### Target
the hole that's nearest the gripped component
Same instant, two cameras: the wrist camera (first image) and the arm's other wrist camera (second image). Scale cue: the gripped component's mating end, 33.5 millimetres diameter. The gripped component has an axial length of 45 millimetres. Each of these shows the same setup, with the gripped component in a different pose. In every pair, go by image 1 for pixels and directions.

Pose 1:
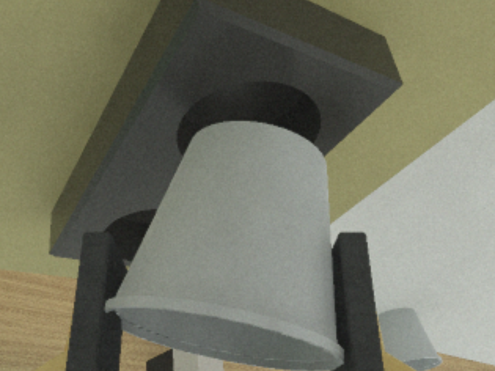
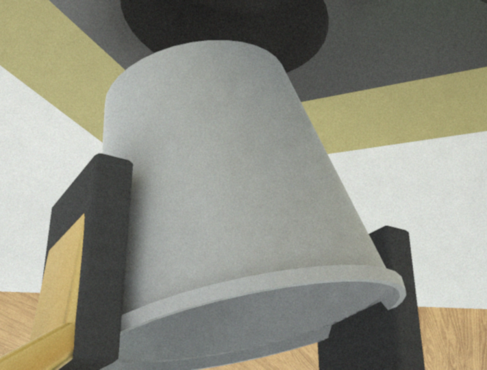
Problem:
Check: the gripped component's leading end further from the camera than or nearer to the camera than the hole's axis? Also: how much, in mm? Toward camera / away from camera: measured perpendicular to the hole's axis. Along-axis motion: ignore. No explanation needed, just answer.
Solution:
Nearer, 6.5 mm
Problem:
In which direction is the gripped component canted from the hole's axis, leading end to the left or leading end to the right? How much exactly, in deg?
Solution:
Right, 19°
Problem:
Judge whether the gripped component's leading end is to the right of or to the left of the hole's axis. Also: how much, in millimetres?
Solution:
Right, 0.9 mm
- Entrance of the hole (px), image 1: x=248, y=135
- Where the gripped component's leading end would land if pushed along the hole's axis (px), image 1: x=249, y=118

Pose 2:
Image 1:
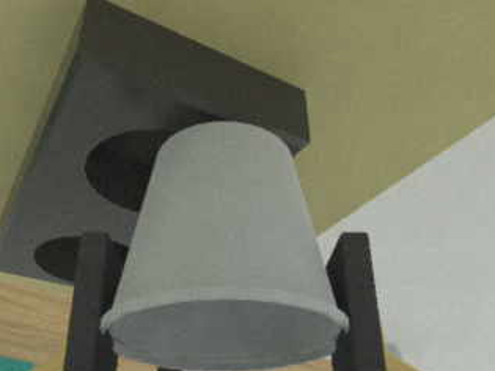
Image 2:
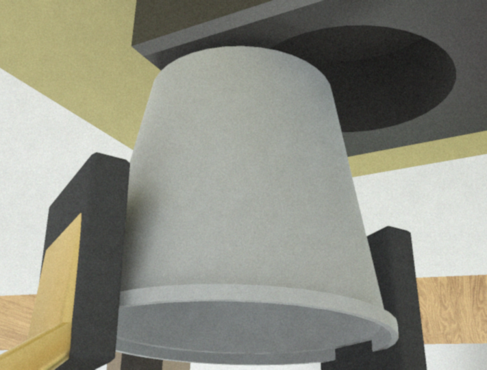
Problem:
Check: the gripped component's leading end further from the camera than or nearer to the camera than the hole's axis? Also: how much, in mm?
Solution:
Nearer, 11.3 mm
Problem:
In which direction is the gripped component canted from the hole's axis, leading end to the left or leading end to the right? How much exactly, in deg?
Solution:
0°
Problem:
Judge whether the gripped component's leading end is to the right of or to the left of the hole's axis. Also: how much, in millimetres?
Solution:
Right, 16.7 mm
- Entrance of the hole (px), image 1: x=159, y=177
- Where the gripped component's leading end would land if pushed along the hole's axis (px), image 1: x=224, y=154
